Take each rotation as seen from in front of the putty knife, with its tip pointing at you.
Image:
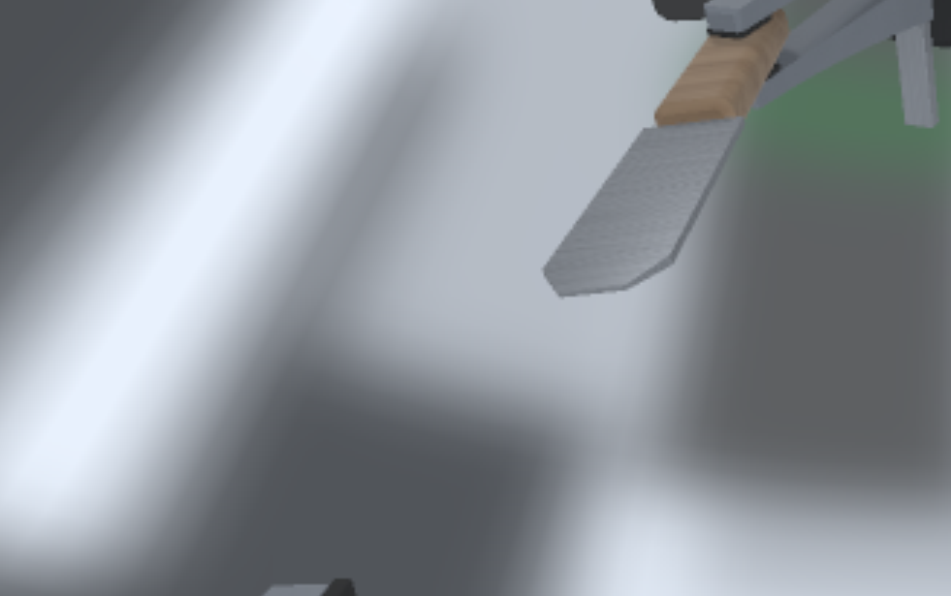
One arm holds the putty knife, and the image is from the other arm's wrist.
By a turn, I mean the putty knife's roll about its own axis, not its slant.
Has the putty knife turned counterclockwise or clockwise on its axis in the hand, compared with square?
counterclockwise
